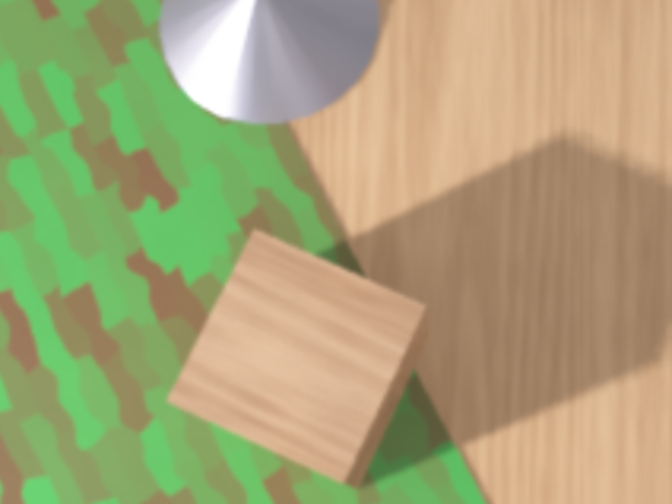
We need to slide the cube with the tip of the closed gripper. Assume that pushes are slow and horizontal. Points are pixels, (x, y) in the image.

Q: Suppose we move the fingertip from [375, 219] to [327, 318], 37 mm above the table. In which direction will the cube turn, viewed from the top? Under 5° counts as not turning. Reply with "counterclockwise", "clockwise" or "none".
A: none
